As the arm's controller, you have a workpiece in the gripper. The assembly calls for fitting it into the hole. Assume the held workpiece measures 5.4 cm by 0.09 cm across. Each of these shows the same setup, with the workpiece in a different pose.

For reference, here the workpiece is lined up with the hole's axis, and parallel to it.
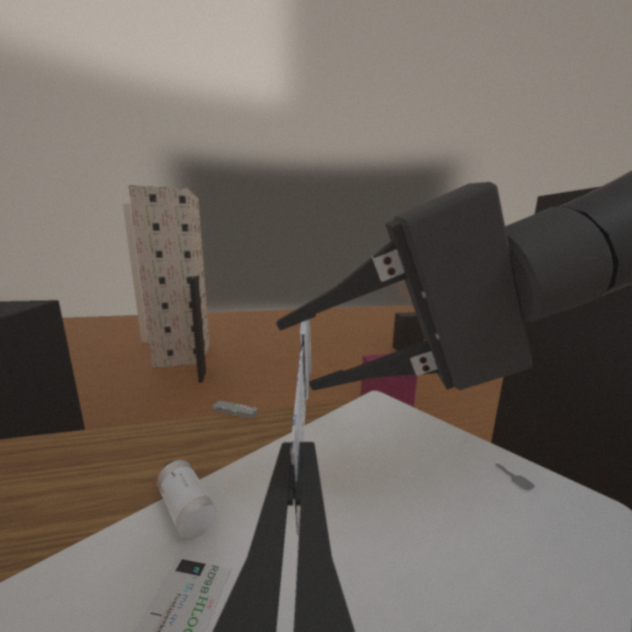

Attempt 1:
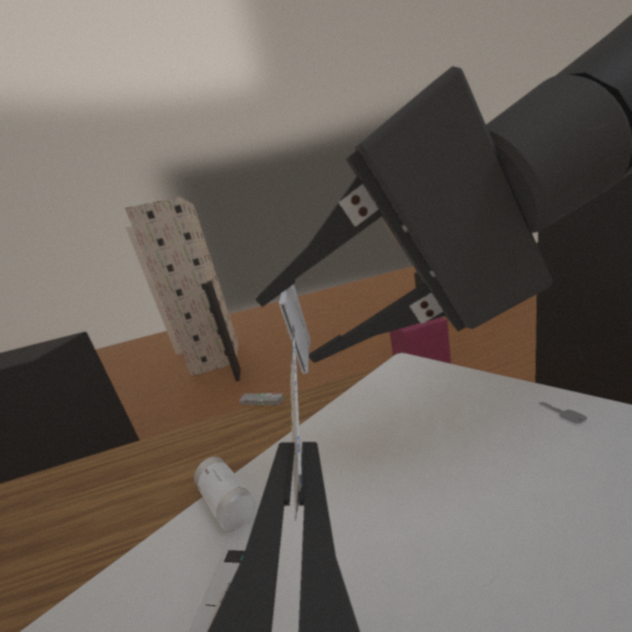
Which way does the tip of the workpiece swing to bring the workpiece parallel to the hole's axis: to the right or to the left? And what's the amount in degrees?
6.2 deg right

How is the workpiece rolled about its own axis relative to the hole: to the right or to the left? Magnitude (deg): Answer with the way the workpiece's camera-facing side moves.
18.0 deg right

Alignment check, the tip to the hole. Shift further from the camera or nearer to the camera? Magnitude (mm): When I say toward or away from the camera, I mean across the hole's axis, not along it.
6.0 mm nearer

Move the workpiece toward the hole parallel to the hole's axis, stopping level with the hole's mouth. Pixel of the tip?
(292, 347)

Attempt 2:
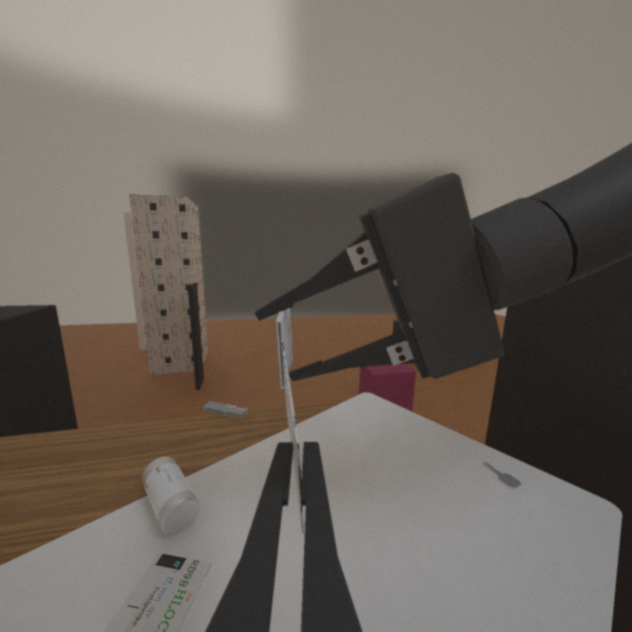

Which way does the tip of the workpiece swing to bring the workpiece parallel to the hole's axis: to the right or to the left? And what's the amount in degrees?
10.8 deg right

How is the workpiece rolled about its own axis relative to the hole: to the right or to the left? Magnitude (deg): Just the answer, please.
0.0 deg

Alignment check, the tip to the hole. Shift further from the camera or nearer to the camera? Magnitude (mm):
3.7 mm nearer

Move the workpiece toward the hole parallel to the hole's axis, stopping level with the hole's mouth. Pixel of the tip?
(287, 361)
